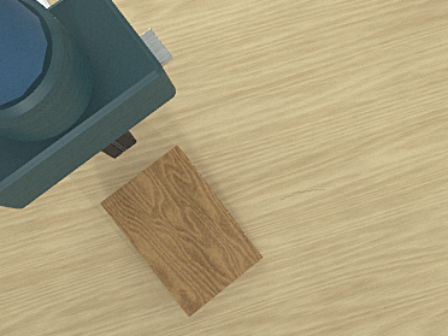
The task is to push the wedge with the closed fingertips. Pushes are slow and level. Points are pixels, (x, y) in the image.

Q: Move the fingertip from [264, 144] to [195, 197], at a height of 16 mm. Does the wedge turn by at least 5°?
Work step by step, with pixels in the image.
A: In the image, it goes mostly left.
The center of mass is at [173, 216].
The push's line passes through the center of mass.
Pushing left, through the center of mass, slides it with almost no turn.
Answer: No.
